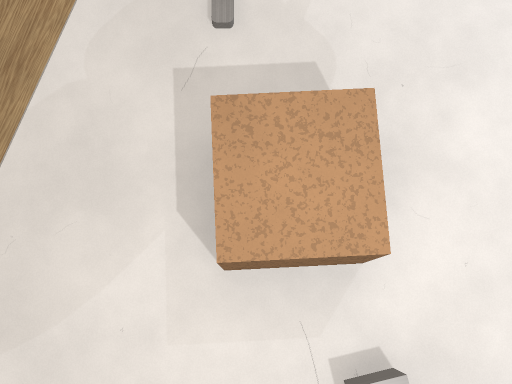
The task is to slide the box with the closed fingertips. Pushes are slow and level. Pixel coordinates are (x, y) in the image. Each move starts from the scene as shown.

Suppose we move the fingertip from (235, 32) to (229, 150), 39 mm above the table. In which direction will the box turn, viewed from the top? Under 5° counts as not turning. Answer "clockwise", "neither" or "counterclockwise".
counterclockwise

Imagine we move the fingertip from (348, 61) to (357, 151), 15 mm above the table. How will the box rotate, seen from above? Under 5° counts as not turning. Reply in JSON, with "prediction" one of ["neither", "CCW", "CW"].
{"prediction": "CW"}

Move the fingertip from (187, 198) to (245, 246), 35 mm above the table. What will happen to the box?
It slides, and turns counterclockwise by about 30° (seen from above).

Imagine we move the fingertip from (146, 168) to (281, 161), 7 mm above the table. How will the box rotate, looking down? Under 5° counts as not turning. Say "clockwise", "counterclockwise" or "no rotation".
clockwise

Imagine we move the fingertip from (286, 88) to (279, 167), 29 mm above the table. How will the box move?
It slides, and turns counterclockwise by about 15° (seen from above).

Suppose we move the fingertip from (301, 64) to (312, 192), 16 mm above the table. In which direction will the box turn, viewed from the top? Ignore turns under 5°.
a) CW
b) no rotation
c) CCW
a

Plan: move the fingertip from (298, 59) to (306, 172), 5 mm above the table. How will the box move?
It slides, and turns clockwise by about 15° (seen from above).

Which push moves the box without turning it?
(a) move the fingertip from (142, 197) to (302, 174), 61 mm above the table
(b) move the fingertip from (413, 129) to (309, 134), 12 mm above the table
(a)

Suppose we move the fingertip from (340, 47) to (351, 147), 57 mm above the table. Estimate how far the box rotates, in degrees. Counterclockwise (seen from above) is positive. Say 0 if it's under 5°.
-24

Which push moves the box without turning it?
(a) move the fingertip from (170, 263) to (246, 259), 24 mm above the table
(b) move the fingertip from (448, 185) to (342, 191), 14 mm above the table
(b)
